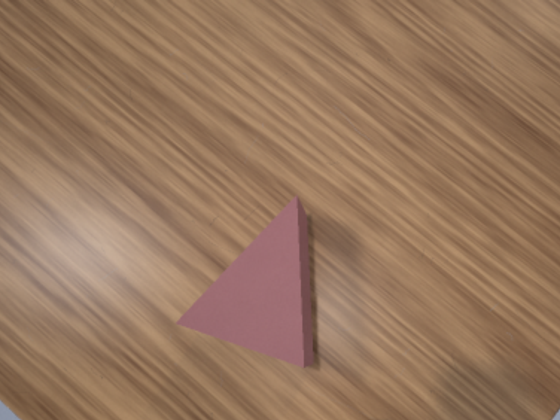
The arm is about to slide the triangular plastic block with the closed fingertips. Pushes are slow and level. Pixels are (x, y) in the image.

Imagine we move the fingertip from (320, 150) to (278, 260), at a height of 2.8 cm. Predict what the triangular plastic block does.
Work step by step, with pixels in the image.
In the image, it goes mostly down.
The center of mass is at (267, 296).
The push's line passes through the center of mass.
Pushing down, through the center of mass, slides it with almost no turn.
Answer: It slides along with almost no turn.
